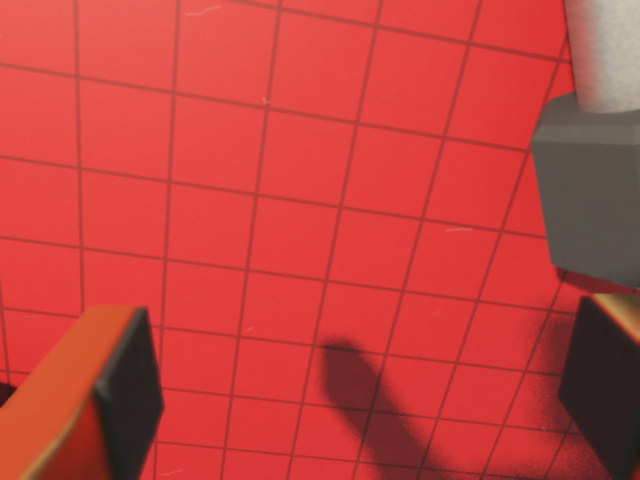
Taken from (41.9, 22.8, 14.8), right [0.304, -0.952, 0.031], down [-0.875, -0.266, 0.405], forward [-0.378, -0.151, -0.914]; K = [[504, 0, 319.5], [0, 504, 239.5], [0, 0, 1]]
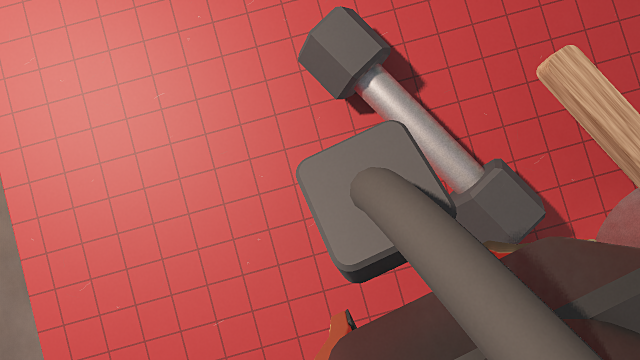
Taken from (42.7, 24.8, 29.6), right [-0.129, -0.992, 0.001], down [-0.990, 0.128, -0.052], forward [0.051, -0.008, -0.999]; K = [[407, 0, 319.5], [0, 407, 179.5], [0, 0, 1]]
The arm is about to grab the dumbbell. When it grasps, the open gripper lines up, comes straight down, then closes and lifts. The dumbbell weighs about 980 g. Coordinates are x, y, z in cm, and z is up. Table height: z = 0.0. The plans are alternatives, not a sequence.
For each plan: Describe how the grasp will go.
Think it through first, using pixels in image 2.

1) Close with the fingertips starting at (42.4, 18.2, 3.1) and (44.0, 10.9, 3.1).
Open fingertips: (419, 192) and (527, 154)
Their height above the table: 3.1 cm
Way in: clear.
The fingers overlap it by 1.4 cm from their tips.
They meet a corner or a slope.
That's too steep for friction to hold.
Answer: It slips out of the fingers as they lift.

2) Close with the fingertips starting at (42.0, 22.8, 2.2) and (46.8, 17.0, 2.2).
Open fingertips: (349, 207) and (425, 127)
Their height above the table: 2.2 cm
Way in: a finger hits the dumbbell at (418, 112).
Answer: A finger hits the dumbbell on the way in.

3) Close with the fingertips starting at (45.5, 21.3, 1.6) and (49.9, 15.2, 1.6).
Open fingertips: (364, 154) and (442, 81)
Their height above the table: 1.6 cm
Way in: clear.
The fingers overlap it by 1.9 cm from their tips.
Width at the pads: 2.3 cm
Once gripped, the pads press on it head-on.
Weight: about 980 g
Center of mass: (418, 128), 1.2 cm horizontally from the middle of where it's gripped
The pads can hold that.
Answer: It's held firmly, and lifts cleanly.
